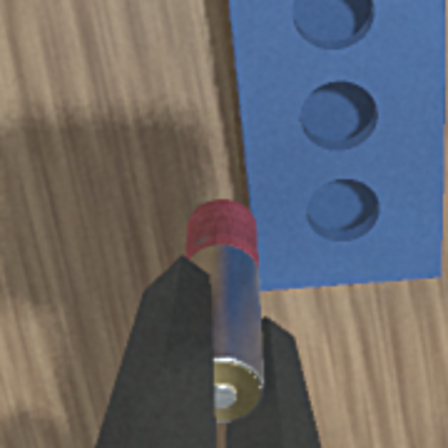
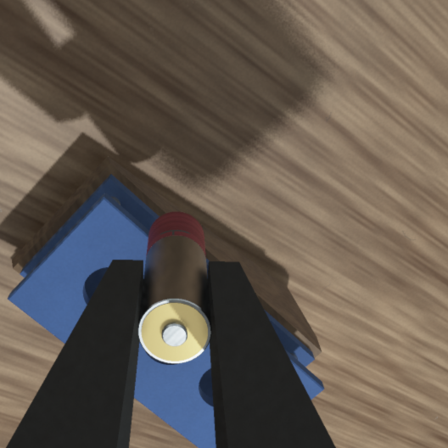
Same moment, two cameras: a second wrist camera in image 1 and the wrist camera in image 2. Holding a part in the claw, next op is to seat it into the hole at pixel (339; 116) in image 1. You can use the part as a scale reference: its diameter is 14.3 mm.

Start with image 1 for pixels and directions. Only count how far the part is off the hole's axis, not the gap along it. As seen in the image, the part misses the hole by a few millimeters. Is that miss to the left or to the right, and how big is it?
To the left, 25.5 mm
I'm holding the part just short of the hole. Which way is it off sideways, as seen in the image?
Left.
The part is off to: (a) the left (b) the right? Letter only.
a
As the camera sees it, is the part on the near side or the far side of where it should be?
the far side
